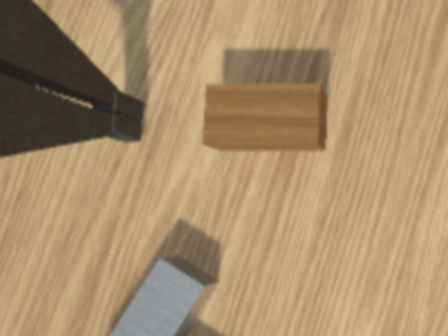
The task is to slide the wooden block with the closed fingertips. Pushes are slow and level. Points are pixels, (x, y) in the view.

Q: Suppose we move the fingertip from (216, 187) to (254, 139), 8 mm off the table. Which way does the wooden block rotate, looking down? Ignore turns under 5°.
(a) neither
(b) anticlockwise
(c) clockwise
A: c
